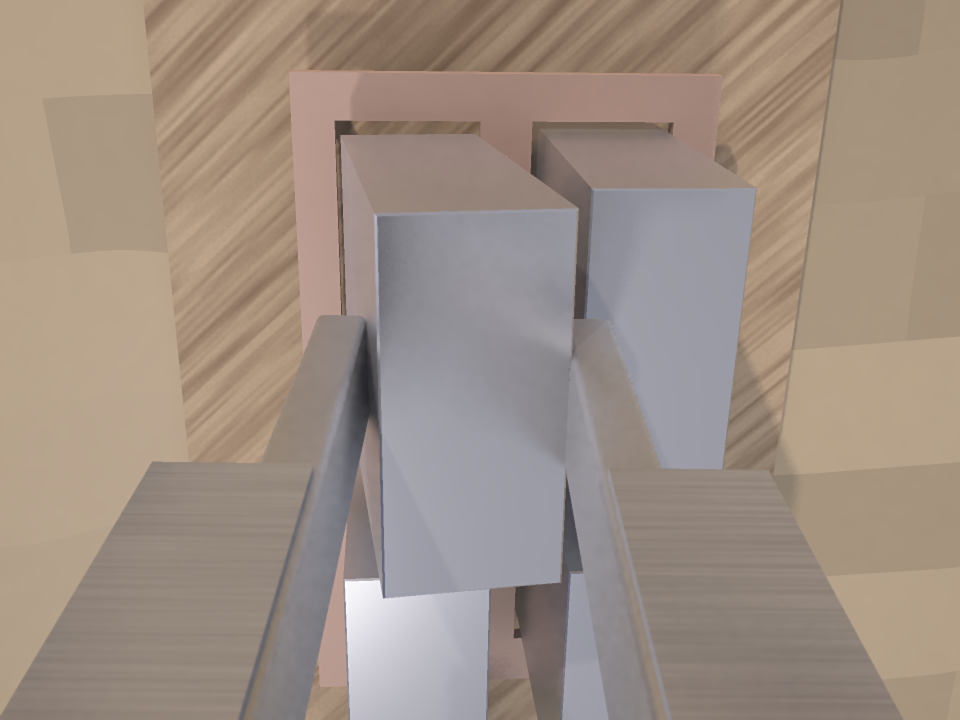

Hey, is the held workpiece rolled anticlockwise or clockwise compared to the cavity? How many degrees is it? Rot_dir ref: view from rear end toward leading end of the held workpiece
0.0 degrees
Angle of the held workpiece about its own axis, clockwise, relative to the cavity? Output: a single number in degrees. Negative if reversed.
0.0
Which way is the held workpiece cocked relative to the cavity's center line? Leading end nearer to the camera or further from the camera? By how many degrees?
1.6 degrees further
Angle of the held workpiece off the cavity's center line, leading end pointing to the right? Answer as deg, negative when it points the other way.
-5.7
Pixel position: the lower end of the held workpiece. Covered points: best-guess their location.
(409, 272)
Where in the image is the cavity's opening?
(409, 260)
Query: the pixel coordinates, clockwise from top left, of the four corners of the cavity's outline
(334, 120), (480, 121), (475, 386), (343, 388)
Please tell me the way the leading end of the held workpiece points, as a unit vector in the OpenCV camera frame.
[-0.18, -0.34, 0.92]
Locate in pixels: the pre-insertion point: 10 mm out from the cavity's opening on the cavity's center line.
(410, 273)
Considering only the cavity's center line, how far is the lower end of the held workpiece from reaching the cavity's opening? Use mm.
10.7 mm
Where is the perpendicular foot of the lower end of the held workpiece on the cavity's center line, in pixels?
(410, 274)
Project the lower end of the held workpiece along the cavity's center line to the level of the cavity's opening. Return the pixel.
(408, 258)
